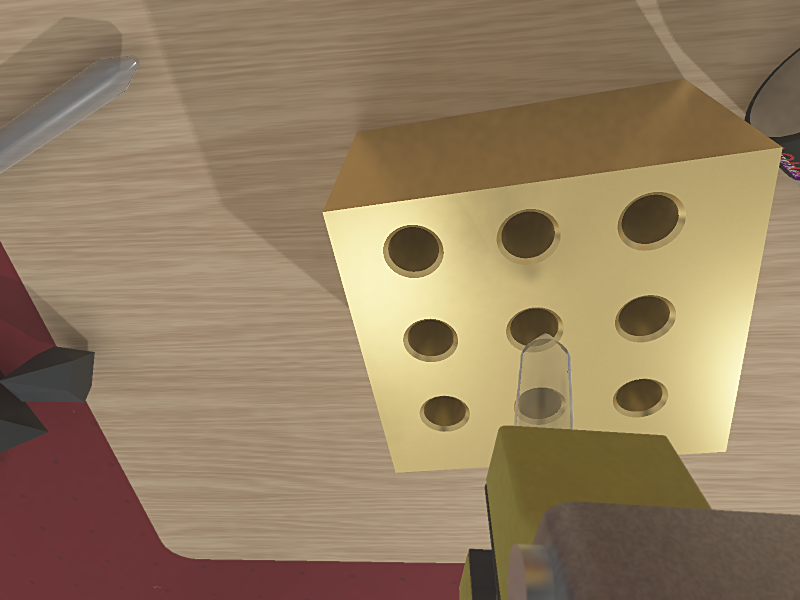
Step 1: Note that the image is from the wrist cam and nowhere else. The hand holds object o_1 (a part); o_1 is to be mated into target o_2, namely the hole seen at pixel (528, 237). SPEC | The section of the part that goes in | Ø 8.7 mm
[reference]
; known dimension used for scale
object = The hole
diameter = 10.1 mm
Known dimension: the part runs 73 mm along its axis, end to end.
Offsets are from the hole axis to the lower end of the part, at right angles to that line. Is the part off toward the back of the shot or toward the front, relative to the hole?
Toward the back
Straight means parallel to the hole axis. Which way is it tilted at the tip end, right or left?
right
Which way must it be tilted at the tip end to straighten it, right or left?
left
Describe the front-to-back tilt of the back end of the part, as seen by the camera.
Leaning toward the camera
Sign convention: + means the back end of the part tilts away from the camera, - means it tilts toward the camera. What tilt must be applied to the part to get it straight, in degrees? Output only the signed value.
+10
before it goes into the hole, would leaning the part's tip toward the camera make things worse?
no
